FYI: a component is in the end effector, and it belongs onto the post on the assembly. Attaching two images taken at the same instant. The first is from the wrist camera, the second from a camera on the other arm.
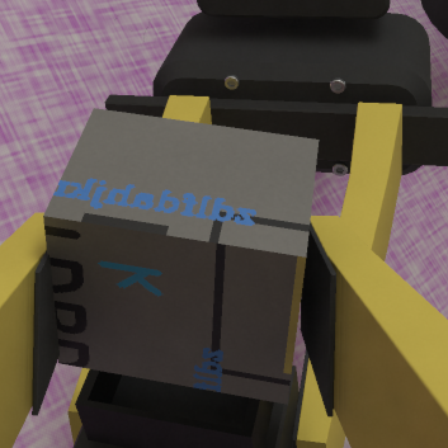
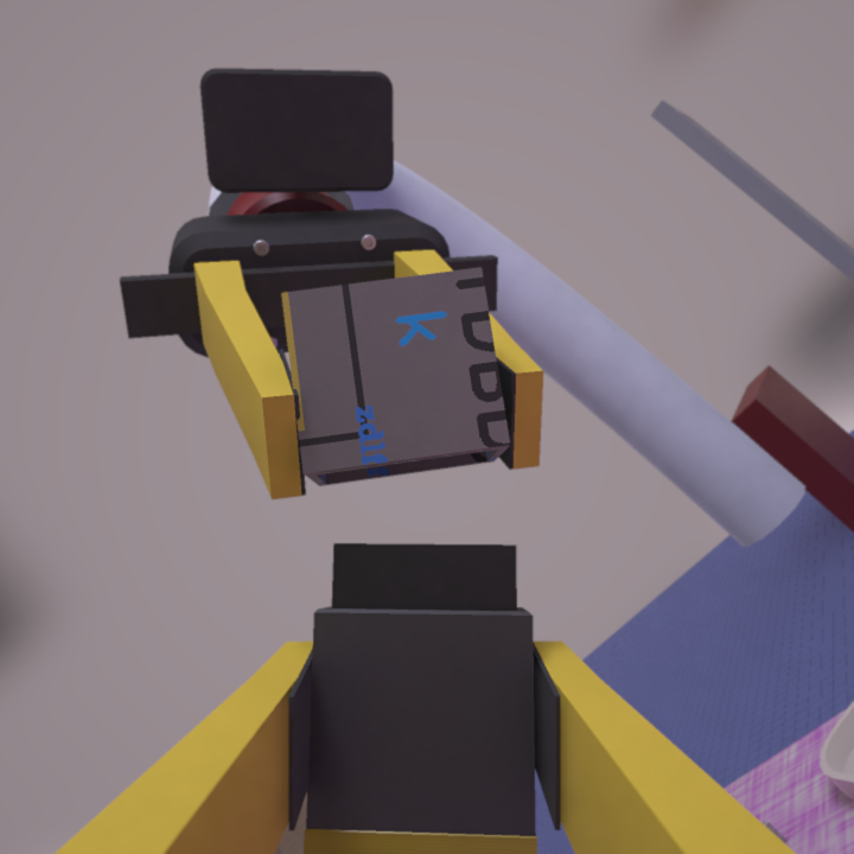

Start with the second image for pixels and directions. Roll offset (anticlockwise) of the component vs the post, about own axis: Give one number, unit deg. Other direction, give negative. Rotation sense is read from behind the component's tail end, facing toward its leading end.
5
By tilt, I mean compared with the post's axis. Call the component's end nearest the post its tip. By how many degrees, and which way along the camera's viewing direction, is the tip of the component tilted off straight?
2° away from the camera
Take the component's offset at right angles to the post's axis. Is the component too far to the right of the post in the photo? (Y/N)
N
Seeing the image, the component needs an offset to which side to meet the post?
The right
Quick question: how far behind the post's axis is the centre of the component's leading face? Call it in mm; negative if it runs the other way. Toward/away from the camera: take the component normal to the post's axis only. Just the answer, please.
0.3
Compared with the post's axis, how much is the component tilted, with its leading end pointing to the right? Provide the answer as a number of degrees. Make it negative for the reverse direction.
9
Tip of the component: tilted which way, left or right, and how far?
9° to the right
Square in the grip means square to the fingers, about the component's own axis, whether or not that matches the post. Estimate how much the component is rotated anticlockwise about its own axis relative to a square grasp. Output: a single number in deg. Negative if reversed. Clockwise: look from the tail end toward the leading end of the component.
-11
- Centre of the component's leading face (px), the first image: (186, 321)
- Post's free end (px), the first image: (177, 369)
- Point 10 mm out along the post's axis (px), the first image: (168, 334)
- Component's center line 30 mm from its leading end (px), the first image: (189, 190)
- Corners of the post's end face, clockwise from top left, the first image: (113, 312), (275, 336), (251, 437), (74, 404)
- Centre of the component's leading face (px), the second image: (407, 468)
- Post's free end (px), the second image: (427, 546)
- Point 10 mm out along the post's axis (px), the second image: (428, 492)
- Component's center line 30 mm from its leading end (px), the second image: (385, 315)
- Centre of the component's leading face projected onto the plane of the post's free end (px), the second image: (406, 546)
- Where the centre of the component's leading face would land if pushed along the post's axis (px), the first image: (198, 373)
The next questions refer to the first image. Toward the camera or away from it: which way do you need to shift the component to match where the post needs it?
Away
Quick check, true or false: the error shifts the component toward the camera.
True
